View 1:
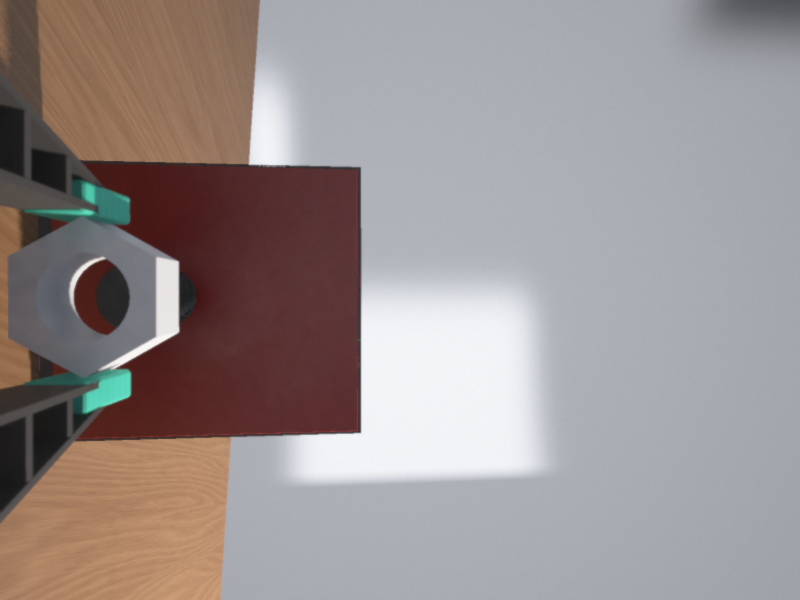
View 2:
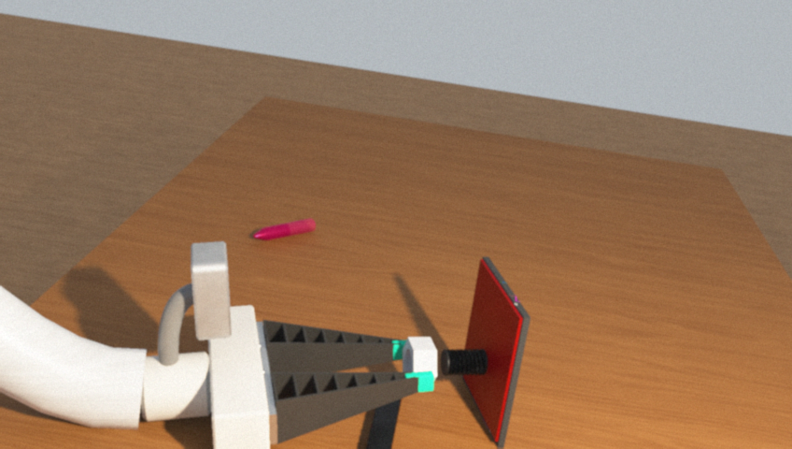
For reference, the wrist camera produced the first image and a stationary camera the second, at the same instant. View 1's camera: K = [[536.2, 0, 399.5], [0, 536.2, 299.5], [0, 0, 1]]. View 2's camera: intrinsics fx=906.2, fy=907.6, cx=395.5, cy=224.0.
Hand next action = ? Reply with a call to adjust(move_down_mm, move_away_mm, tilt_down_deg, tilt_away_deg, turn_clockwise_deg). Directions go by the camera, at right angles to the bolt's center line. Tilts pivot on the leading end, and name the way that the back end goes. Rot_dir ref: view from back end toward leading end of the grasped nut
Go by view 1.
adjust(0.0, -0.1, 0, 0, 0)
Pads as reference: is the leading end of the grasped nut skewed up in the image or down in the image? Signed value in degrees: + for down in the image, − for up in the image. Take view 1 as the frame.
0
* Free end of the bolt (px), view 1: (130, 296)
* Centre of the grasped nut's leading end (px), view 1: (114, 296)
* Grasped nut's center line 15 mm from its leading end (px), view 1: (87, 297)
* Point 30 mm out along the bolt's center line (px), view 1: (77, 297)
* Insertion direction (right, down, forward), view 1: [-0.11, -0.01, 0.99]
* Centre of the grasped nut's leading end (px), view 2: (430, 362)
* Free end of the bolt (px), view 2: (443, 362)
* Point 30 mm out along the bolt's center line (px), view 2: (404, 362)
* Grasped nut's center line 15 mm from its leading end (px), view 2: (410, 362)
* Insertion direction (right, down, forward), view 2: [0.97, 0.03, 0.24]
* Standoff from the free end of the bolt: 10 mm
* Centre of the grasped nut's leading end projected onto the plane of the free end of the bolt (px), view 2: (443, 362)
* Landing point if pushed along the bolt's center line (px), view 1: (130, 296)
